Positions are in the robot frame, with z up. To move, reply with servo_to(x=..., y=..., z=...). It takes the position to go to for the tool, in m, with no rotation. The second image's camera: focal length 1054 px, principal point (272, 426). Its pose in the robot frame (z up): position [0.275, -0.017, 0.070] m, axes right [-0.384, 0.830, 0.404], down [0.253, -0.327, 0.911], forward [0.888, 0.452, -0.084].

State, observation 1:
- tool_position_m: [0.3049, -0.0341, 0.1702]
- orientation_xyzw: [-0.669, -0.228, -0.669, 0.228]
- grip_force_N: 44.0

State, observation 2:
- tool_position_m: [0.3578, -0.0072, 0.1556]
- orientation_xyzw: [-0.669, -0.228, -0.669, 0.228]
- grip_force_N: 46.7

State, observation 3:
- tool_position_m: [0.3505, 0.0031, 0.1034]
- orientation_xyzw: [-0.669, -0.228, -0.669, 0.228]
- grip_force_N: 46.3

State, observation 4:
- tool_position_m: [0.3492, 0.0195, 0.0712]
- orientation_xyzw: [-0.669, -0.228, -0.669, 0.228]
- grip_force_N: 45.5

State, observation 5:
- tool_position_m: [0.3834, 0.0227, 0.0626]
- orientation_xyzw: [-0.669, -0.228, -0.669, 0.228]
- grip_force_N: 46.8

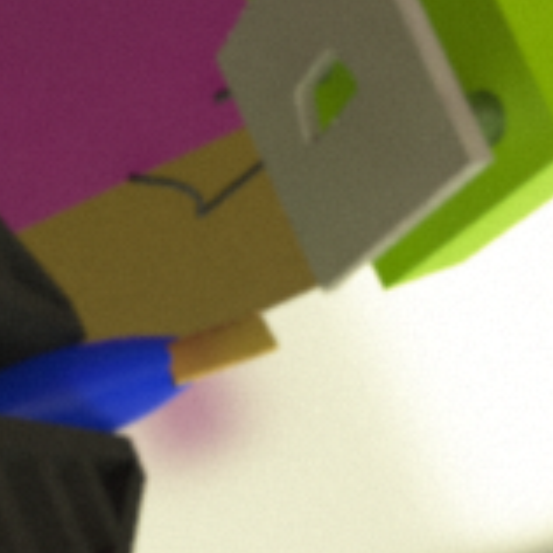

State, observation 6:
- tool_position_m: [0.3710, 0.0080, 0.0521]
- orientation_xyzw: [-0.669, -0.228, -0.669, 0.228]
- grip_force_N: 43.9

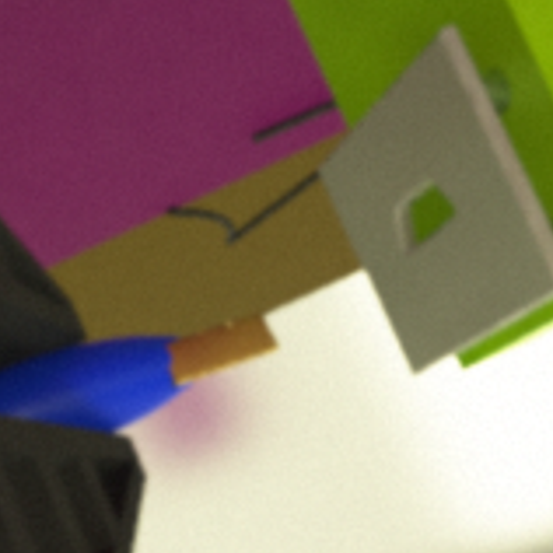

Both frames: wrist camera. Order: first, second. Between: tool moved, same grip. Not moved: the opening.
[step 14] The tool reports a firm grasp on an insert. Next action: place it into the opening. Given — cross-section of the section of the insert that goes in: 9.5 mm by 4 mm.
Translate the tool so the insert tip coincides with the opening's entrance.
servo_to(x=0.3708, y=0.0331, z=0.0455)

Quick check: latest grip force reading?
43.9 N

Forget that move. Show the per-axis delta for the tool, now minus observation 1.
[0.0661, 0.0421, -0.1181]
